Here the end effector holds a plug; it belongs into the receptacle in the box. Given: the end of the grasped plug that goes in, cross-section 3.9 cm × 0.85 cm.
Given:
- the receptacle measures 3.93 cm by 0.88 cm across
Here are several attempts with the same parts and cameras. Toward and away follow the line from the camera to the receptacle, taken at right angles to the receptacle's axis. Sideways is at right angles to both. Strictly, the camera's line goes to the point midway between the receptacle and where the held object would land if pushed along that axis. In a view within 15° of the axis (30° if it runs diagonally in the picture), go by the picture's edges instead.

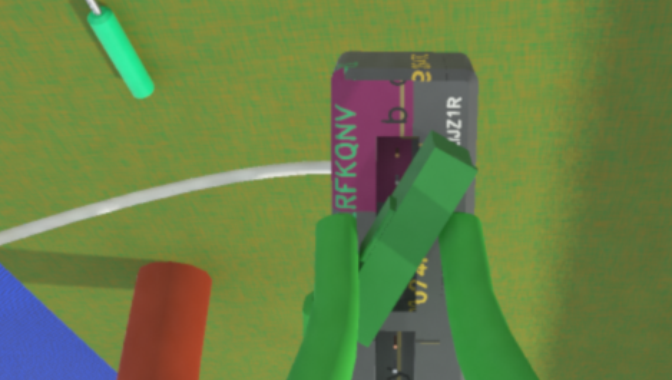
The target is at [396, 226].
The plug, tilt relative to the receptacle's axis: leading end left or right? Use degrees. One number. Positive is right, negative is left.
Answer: 0
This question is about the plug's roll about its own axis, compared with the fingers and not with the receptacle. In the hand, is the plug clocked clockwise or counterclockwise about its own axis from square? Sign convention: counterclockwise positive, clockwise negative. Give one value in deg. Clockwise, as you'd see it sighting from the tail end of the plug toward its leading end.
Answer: -29
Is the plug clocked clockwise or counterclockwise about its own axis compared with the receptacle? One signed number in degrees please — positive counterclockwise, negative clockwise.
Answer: -29
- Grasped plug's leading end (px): [400, 220]

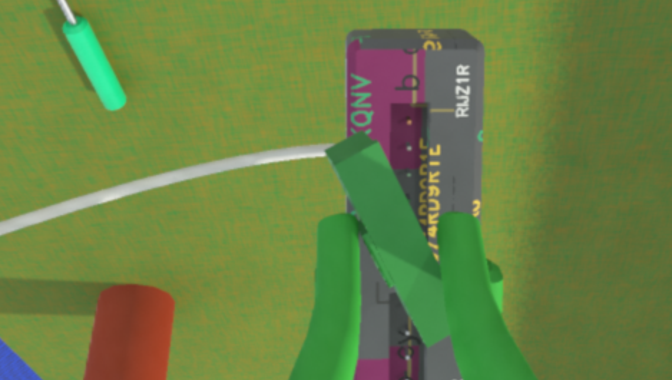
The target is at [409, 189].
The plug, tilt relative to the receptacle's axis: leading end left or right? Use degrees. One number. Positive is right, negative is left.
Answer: -11
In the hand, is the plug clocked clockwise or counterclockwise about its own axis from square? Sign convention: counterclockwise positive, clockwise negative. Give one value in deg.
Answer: 26
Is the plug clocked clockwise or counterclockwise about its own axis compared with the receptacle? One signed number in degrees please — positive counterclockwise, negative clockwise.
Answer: 26
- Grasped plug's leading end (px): [384, 223]

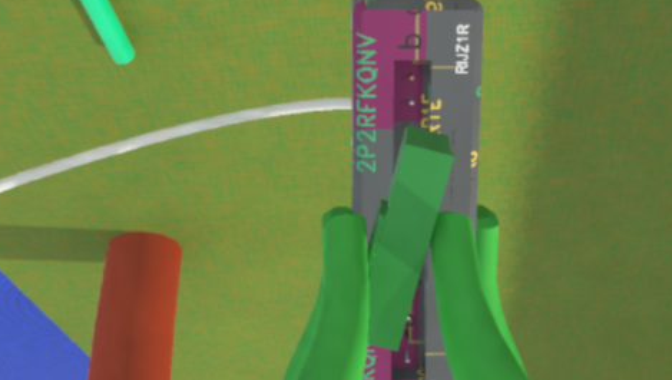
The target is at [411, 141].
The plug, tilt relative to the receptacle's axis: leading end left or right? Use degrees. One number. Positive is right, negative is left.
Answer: 5
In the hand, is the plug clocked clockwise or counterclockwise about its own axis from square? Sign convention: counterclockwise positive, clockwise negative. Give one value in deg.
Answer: -14
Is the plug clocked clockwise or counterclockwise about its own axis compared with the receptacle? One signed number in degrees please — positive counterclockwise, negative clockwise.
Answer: -14
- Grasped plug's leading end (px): [402, 219]

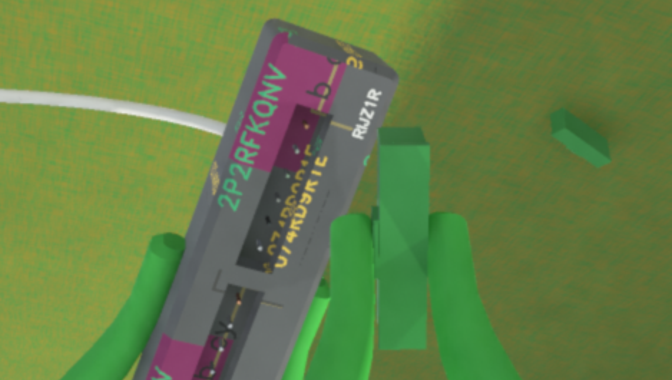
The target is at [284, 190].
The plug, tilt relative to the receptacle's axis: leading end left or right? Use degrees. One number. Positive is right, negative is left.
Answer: 10
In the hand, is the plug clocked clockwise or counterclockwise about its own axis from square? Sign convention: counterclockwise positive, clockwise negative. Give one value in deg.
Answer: 0
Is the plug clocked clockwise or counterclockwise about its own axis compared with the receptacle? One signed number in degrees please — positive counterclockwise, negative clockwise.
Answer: 22
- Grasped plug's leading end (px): [398, 219]

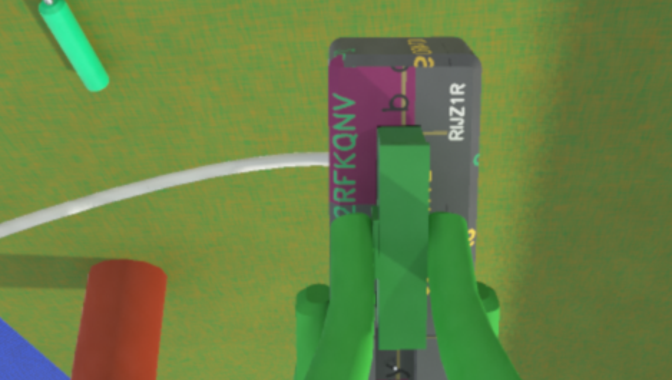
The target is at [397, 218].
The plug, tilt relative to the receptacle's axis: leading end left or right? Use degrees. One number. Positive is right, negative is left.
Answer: 0
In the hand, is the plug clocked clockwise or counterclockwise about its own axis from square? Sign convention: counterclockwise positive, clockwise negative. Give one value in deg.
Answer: 0
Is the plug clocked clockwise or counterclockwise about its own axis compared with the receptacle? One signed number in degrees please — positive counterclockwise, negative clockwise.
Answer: 0
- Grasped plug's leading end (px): [398, 219]

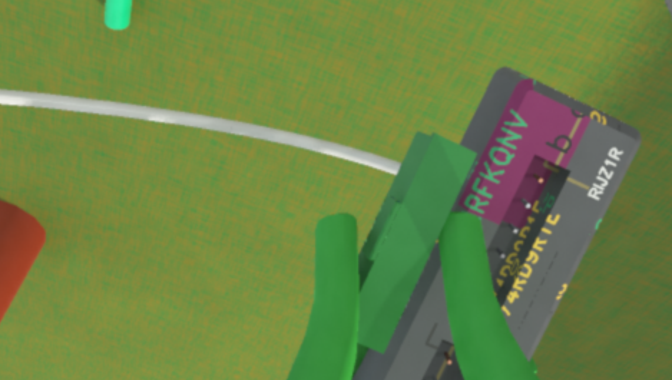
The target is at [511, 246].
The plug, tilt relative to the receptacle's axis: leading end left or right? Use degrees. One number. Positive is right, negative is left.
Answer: -7
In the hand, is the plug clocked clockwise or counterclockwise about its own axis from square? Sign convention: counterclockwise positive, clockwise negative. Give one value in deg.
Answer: -26
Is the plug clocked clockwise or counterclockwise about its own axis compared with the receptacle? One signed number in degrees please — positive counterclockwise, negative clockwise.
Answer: -1
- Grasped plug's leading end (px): [393, 227]

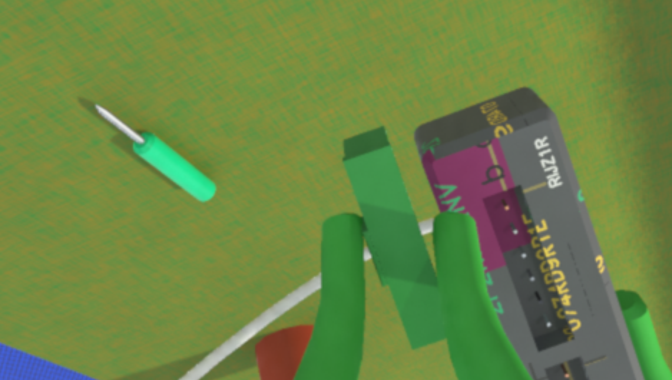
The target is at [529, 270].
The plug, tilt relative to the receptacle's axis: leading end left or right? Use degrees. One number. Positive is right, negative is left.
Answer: -1
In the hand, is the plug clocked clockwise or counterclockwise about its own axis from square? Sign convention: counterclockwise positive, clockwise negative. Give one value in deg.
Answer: 19
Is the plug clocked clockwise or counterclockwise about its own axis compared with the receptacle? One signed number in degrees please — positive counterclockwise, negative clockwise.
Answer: -2
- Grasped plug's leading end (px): [394, 219]

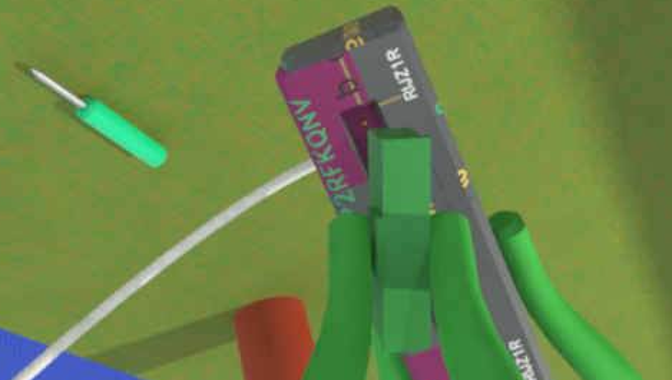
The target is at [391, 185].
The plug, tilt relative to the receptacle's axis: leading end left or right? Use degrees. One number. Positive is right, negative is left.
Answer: -11
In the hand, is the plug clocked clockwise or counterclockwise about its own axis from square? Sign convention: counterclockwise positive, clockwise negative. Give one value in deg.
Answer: 0
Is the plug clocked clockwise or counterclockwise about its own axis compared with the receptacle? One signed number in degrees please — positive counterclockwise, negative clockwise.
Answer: -23
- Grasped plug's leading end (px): [389, 223]
